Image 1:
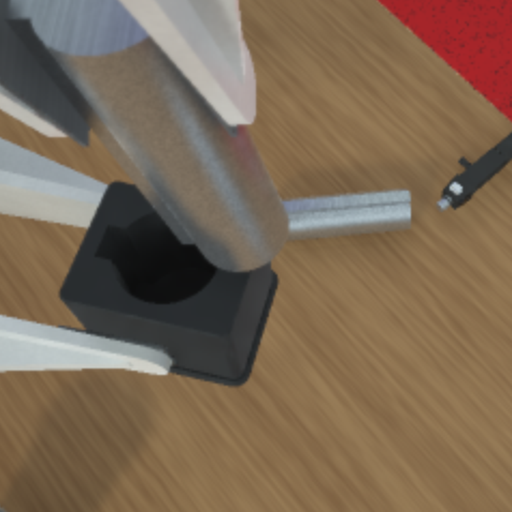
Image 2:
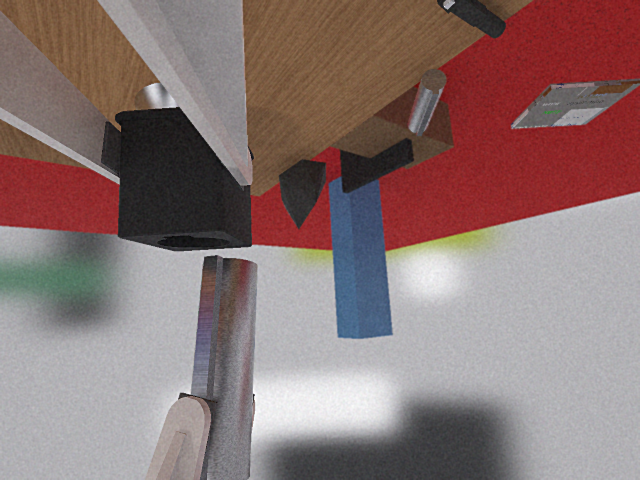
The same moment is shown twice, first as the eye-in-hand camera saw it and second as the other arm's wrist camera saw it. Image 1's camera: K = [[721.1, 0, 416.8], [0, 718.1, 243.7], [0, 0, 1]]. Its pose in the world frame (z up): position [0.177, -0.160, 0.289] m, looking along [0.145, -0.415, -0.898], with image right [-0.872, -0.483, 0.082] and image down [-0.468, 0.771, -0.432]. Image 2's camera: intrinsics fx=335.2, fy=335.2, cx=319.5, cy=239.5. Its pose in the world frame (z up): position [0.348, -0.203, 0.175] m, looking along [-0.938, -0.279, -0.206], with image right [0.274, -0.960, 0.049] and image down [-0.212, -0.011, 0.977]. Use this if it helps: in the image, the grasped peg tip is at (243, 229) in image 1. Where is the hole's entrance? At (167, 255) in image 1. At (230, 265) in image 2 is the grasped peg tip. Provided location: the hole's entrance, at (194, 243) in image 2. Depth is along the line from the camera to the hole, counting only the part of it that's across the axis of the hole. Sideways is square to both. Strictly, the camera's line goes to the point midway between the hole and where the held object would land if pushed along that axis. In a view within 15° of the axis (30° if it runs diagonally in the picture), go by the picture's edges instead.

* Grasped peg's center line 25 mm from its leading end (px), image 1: (203, 161)
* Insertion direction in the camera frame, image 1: [-0.14, 0.42, 0.89]
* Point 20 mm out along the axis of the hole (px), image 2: (195, 309)
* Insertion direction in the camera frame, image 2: [-0.06, -0.99, 0.15]
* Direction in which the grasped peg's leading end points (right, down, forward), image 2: [-0.03, -0.94, 0.34]
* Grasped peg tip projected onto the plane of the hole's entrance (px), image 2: (230, 247)
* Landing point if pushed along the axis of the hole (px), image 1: (246, 243)
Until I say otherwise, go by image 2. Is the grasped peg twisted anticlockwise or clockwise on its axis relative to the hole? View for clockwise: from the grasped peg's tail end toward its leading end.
Anticlockwise
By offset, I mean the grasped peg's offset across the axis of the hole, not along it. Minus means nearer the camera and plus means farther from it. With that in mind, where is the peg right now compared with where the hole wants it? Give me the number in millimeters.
+11 mm
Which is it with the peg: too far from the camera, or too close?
Too far from the camera, 11 mm.
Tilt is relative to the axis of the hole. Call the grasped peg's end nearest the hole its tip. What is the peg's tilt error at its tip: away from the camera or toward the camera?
The tip is off by 10° away from the camera.
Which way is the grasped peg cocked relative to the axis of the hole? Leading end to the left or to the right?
Right
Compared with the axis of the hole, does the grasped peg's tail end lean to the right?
No
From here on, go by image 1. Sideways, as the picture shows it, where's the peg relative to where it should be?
Too far right
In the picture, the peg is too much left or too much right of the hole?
Too much right
